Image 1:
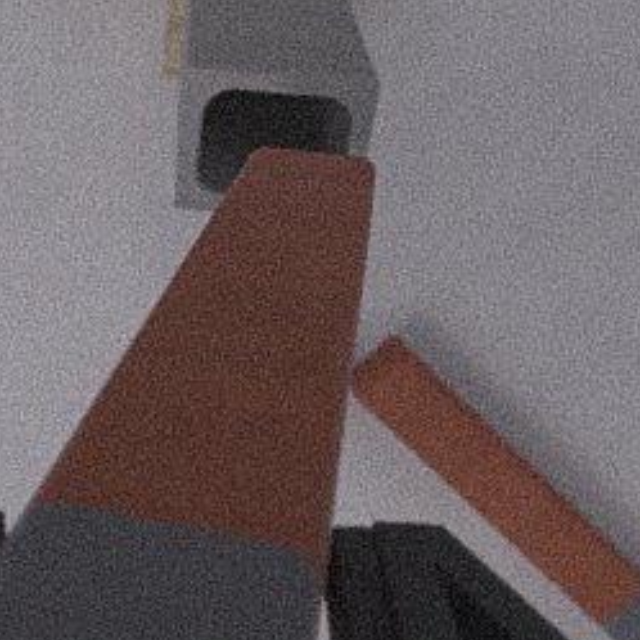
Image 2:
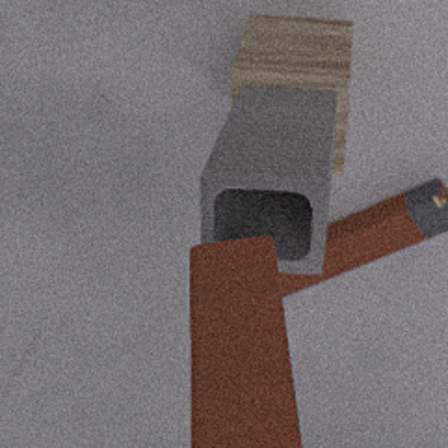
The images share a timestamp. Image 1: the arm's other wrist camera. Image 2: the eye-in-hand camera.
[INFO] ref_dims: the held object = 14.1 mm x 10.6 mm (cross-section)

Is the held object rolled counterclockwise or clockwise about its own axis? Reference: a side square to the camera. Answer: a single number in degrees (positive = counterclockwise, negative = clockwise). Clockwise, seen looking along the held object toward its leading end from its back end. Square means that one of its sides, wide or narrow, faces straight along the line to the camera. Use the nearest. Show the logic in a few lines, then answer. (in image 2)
Across its leading end, its midline runs from (197, 263) to (269, 253)
Square to the camera, that would run from (197, 262) to (269, 254)
So it's rolled about 1° counterclockwise
Answer: 1
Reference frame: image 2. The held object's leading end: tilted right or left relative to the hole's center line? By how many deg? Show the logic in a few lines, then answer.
Leading end at (233, 258)
30 mm back along its center line: (245, 416)
If it were straight, that would be at (196, 383)
The difference has a component of 56.5 px right
At about 7.35 px/mm, that's 56.5 / 7.35 = 7.7 mm
Its back end leans asin(7.7 / 30) = 15° that way, so its leading end points left
Answer: 15 degrees left
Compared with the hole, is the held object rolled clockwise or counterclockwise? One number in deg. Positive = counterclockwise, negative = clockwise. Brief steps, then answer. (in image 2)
Across its leading end, its midline runs from (197, 263) to (269, 253)
Matched to the hole, that would run from (197, 261) to (269, 255)
So it's rolled about 4° counterclockwise
Answer: 4
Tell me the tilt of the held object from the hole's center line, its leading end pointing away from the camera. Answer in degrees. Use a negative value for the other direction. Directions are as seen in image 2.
-10
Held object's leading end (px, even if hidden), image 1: (309, 195)
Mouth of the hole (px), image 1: (273, 148)
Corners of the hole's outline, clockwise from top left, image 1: (206, 87), (357, 101), (337, 206), (194, 193)
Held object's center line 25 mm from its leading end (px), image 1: (284, 267)
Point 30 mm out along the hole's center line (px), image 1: (293, 288)
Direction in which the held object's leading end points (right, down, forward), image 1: [0.24, -0.22, 0.95]
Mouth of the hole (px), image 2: (262, 226)
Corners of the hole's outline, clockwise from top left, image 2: (213, 188), (312, 194), (309, 263), (213, 258)
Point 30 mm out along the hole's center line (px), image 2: (235, 332)
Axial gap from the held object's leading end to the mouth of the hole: 10.9 mm
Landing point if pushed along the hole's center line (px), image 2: (243, 225)
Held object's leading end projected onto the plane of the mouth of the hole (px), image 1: (301, 151)
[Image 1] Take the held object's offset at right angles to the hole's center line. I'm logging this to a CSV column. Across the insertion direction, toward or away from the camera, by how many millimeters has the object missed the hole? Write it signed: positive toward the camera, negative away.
-1.0
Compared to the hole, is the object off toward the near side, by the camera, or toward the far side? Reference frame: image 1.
Toward the far side, 1.0 mm.
